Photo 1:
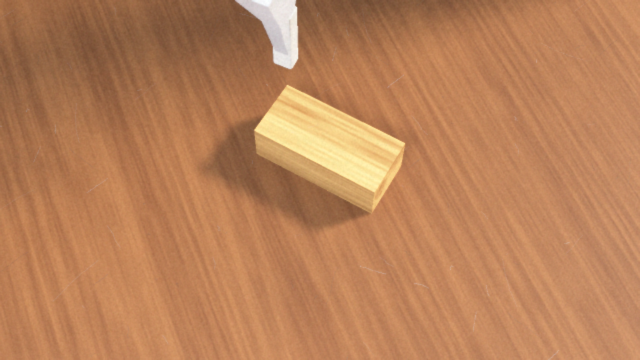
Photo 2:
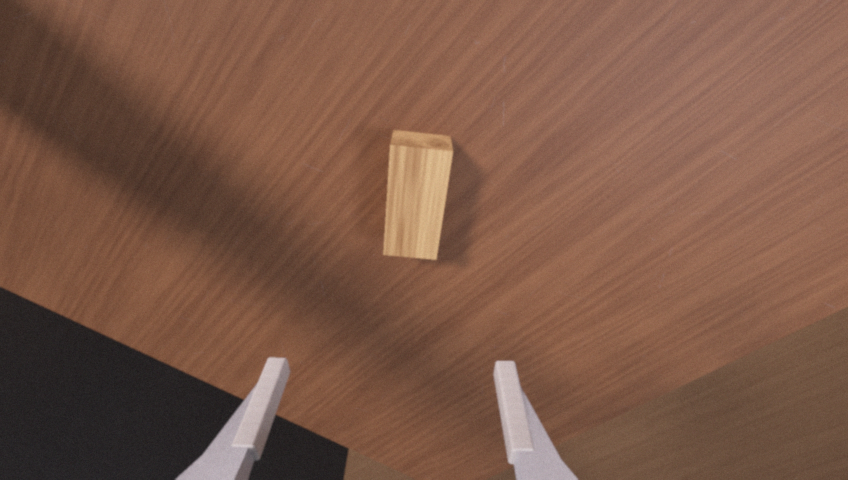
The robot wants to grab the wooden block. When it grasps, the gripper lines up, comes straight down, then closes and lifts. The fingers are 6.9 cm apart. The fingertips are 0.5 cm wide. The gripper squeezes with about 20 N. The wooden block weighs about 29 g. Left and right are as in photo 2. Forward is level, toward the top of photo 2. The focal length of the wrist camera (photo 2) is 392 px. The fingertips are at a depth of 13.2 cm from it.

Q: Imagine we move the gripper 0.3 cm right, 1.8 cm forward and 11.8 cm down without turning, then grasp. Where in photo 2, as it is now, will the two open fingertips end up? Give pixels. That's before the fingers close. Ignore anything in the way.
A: (349, 170) and (472, 172)

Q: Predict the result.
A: It's held firmly, and lifts cleanly.
